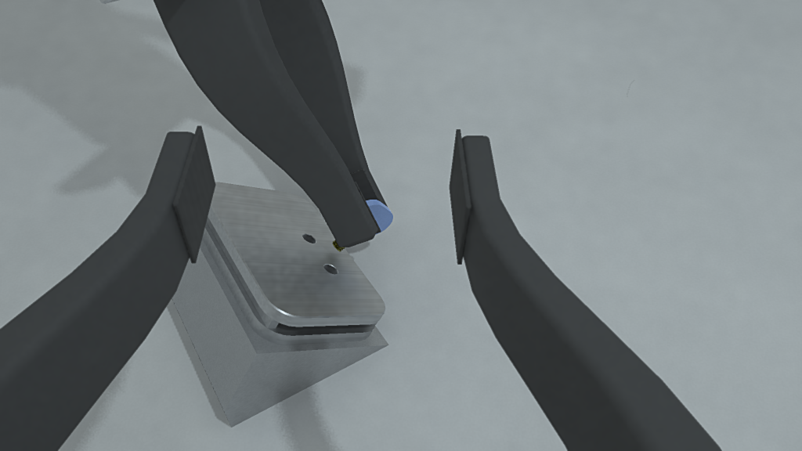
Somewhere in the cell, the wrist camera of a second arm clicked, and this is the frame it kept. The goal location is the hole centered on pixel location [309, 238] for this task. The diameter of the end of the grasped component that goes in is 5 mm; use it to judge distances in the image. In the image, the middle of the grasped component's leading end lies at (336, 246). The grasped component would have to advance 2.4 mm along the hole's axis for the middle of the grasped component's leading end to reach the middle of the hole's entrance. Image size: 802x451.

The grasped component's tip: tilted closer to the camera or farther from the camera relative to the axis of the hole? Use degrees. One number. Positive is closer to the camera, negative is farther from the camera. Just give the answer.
+9
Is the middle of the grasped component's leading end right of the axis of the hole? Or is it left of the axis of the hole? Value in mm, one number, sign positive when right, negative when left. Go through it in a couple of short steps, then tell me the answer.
Tip at (336, 246), hole at (309, 238)
Gap along the axis ≈ 2.4 mm
Pushed straight in, it lands at (333, 251)
Its miss has a component of 27.5 px right
Scale that way ≈ 2.67 px/mm
Offset = 27.5 / 2.67 = 10.3 mm
Final answer: +10.3
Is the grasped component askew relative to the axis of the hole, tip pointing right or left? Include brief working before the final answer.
Tip at (336, 246)
20 mm back along its center line: (376, 213)
If it were straight, that would be at (361, 204)
The difference has a component of 18.4 px right
At about 2.73 px/mm, that's 18.4 / 2.73 = 6.7 mm
Its tail end leans asin(6.7 / 20) = 20° that way, so its tip points left
Final answer: Left
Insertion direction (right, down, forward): [-0.49, 0.78, 0.38]
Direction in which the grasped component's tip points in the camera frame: [-0.76, 0.62, 0.18]
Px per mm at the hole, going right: 2.7
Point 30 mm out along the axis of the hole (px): (345, 173)
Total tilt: 22°
